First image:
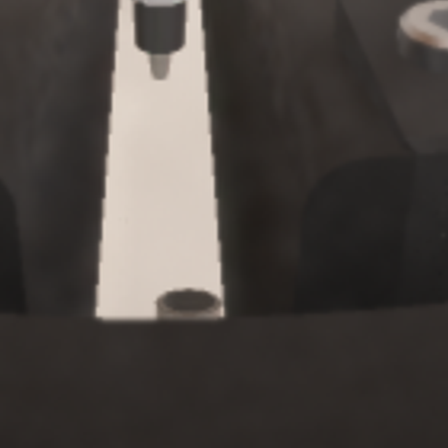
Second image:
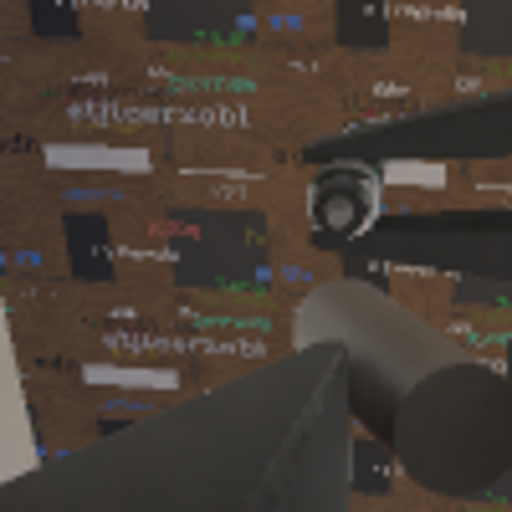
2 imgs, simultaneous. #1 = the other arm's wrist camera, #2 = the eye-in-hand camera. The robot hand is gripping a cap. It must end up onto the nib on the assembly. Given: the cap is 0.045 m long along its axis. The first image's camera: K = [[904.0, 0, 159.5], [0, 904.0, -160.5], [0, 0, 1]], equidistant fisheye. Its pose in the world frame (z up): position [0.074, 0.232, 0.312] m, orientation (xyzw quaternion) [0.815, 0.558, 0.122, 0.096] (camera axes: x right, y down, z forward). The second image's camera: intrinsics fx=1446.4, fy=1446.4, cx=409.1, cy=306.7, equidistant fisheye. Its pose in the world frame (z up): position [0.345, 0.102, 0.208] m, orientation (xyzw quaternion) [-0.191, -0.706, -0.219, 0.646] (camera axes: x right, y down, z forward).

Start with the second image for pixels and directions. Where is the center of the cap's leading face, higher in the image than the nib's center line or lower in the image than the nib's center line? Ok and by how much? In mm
5 mm lower

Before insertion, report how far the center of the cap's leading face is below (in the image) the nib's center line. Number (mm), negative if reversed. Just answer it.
5

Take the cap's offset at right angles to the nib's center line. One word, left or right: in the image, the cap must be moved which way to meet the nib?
left

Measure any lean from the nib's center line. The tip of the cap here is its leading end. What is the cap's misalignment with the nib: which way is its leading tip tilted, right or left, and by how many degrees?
Left, 17 degrees

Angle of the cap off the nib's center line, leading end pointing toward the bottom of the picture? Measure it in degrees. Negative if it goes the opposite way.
1

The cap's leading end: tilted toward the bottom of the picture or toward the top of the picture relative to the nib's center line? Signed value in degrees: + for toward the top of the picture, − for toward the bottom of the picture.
-1

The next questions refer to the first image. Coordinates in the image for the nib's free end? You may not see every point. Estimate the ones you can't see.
(160, 76)

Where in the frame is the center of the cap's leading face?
(188, 301)

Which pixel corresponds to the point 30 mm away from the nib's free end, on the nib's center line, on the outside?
(160, 216)

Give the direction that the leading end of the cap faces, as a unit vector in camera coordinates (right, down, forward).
[0.01, -1.00, 0.07]

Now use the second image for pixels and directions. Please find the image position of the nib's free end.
(337, 218)

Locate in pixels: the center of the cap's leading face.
(343, 328)

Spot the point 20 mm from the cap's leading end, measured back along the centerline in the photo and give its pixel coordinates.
(387, 367)

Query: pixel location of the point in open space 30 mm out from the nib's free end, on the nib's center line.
(324, 255)

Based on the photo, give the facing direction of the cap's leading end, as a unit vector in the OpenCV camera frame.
[-0.28, -0.19, 0.94]

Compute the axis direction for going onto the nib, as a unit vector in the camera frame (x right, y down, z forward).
[0.01, -0.23, 0.97]

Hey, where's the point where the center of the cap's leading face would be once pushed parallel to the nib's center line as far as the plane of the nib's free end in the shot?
(360, 252)

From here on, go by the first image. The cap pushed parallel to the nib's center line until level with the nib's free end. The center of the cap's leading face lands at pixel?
(193, 85)

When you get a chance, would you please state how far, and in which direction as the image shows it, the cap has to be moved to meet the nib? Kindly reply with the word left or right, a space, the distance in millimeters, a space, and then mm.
left 6 mm

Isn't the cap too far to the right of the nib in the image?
Yes
